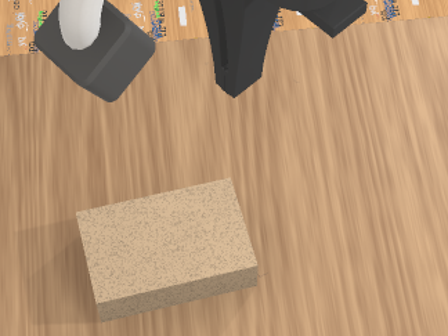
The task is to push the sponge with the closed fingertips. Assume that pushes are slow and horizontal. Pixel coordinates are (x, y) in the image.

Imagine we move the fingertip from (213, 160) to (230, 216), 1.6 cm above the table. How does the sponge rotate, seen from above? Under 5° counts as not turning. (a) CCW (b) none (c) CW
c
